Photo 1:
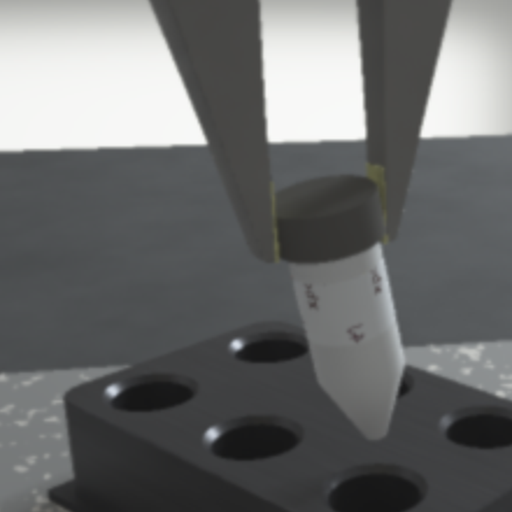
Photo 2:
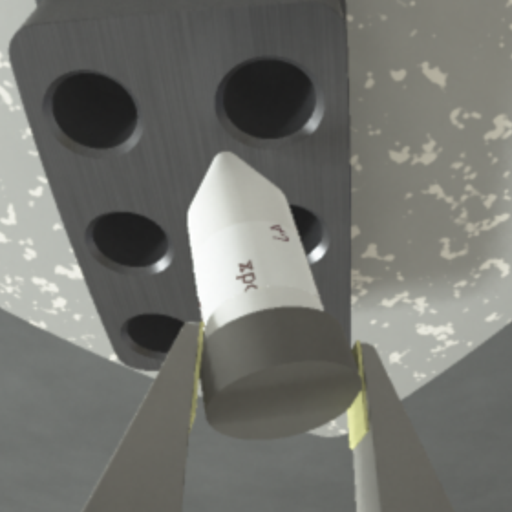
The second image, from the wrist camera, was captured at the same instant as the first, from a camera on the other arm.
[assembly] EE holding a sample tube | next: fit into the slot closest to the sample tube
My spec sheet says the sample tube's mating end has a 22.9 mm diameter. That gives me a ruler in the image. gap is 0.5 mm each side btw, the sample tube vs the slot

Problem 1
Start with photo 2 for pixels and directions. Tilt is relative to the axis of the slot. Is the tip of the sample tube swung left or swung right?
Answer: It's swung left.
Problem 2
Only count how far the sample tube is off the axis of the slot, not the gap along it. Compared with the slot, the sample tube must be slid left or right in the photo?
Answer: Right
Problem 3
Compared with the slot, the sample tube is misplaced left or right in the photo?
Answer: Left
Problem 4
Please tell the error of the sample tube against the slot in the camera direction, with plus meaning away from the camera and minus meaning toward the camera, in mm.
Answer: +12.4 mm
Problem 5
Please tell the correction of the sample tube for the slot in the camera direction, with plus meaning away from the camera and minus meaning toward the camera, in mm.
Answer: -12.4 mm
